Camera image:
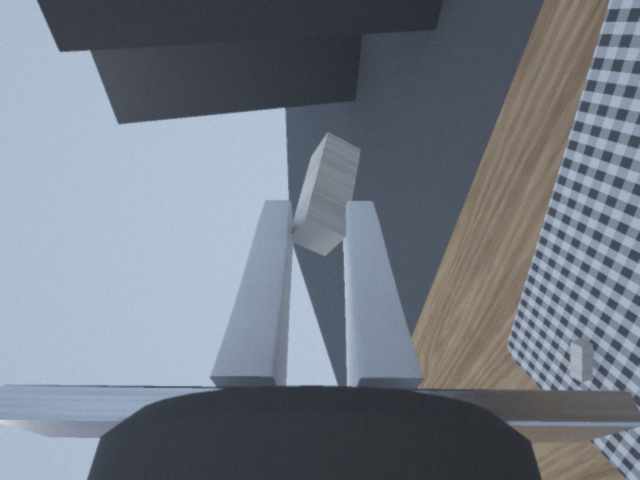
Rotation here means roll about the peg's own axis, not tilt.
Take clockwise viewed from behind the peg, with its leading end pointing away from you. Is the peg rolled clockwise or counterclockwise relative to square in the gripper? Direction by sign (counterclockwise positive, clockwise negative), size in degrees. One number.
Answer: -26

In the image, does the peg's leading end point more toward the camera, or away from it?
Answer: Away

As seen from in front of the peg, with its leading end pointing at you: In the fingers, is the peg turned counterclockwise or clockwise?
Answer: Counterclockwise

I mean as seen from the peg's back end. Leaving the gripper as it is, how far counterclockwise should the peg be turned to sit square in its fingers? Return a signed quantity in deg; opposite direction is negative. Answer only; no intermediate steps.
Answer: 26
